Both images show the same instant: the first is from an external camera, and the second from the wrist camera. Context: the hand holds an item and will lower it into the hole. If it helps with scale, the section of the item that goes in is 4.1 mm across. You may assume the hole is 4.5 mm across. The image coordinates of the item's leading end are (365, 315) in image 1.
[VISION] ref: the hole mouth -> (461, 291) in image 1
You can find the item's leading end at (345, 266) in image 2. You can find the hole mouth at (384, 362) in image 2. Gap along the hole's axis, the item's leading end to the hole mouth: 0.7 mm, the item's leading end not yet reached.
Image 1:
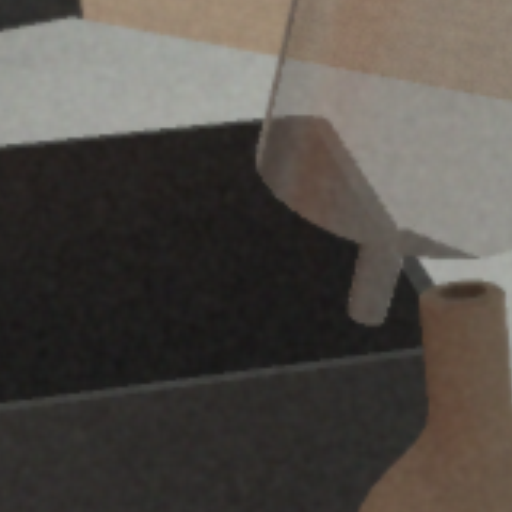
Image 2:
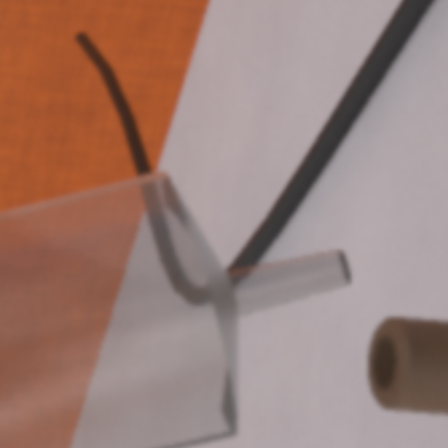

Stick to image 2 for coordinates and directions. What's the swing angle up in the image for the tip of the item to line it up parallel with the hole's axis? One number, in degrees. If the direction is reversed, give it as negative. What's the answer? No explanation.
-19

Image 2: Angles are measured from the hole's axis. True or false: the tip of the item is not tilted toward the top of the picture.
False

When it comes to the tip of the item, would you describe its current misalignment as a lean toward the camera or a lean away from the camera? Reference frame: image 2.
Toward

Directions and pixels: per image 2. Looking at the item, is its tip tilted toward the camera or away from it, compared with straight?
toward
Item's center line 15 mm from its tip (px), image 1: (404, 164)
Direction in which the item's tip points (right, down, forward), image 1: [-0.31, 0.84, 0.45]
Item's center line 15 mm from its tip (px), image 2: (176, 308)
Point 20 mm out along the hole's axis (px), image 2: (143, 343)
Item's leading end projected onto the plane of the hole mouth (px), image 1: (366, 322)
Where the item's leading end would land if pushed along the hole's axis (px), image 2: (353, 267)

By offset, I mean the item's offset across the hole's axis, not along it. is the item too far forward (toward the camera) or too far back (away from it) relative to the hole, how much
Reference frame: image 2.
too far back, 7.6 mm
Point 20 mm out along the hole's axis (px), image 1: (443, 73)
